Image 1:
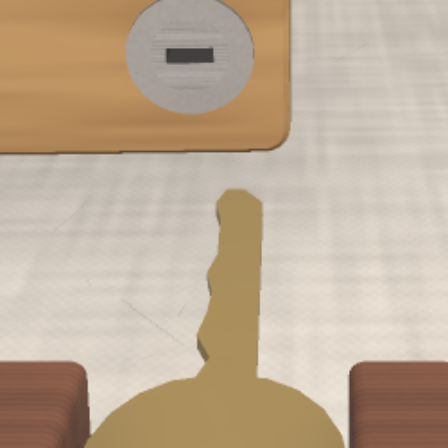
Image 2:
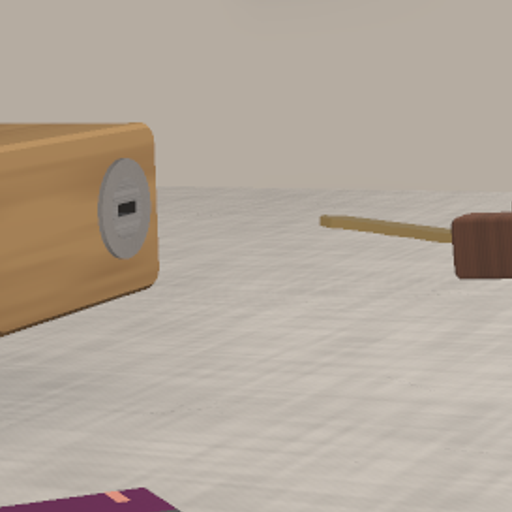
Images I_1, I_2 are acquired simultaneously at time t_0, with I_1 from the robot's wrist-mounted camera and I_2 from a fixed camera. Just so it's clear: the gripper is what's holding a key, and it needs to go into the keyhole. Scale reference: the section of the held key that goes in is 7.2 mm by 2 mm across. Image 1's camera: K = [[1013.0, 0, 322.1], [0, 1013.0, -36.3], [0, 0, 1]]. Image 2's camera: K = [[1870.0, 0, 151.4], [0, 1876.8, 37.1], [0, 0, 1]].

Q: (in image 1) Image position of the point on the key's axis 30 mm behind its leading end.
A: (221, 369)
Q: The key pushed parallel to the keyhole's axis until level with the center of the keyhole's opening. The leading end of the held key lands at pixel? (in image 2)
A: (148, 216)
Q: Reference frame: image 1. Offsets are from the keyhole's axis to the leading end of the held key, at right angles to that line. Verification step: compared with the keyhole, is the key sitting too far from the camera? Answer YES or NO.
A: YES
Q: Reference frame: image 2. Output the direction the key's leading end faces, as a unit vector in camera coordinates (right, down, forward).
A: [-0.88, -0.07, 0.47]
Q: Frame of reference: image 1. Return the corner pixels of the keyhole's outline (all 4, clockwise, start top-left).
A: (165, 48), (213, 47), (213, 62), (166, 63)
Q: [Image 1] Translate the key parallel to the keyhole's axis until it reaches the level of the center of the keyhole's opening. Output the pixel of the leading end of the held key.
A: (247, 70)
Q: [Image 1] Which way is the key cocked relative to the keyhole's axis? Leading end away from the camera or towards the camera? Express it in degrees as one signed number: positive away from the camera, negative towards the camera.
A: -5
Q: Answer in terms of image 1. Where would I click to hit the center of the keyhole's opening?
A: (189, 55)
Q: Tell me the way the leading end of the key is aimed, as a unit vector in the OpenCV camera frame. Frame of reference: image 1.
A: [-0.03, -0.38, 0.92]
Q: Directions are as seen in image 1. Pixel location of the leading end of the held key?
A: (235, 195)
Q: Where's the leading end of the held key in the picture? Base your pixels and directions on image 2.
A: (321, 220)
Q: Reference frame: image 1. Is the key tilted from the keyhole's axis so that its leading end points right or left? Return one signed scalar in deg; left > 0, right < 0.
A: 1
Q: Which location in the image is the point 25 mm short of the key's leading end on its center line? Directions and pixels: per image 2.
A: (435, 234)
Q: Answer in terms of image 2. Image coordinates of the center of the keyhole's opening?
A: (127, 208)
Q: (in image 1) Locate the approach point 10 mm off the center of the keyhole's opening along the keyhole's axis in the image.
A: (183, 79)
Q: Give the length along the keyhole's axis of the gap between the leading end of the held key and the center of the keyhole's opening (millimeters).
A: 41.0 mm
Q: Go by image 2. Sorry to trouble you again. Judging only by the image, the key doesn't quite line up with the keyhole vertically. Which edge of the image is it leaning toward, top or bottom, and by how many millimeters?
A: Bottom, 1.5 mm
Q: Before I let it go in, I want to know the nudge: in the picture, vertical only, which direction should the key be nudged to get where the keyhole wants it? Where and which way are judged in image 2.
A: Up
